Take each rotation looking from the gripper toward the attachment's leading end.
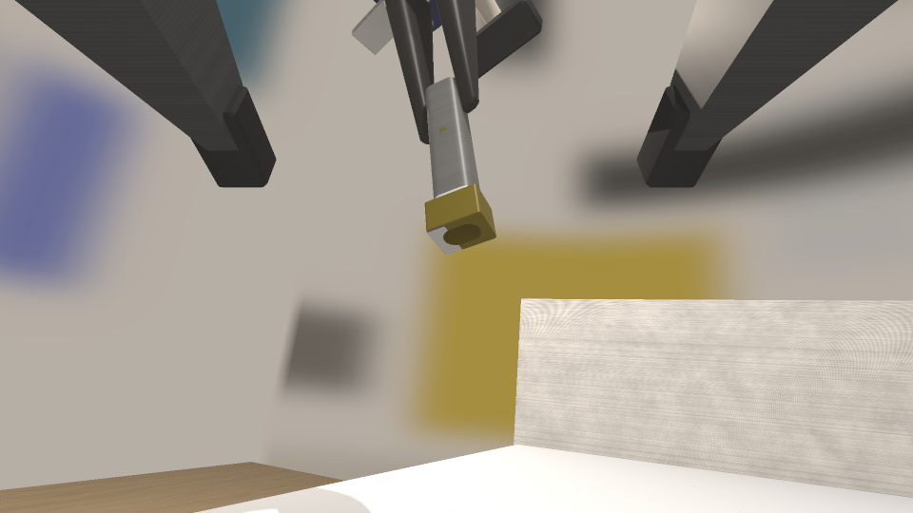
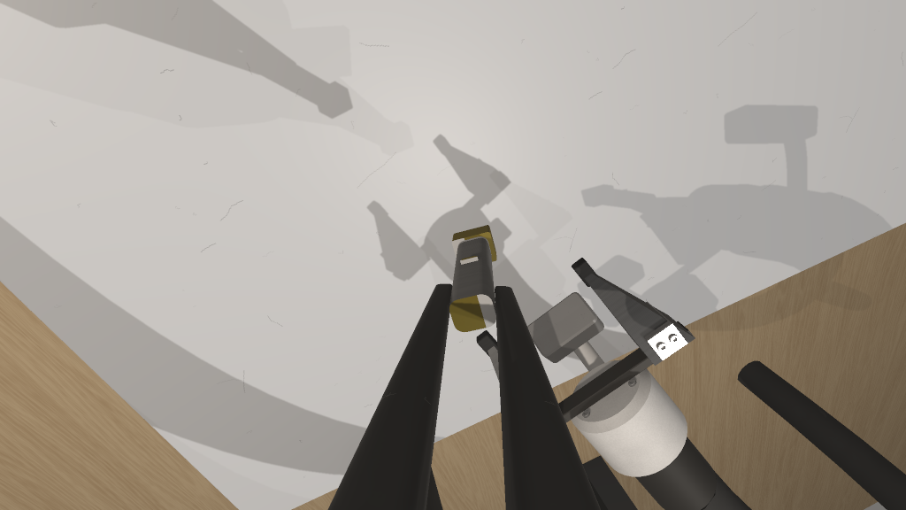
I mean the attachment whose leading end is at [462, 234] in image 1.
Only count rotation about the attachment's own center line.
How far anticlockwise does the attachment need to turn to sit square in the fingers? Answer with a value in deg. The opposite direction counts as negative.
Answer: -17
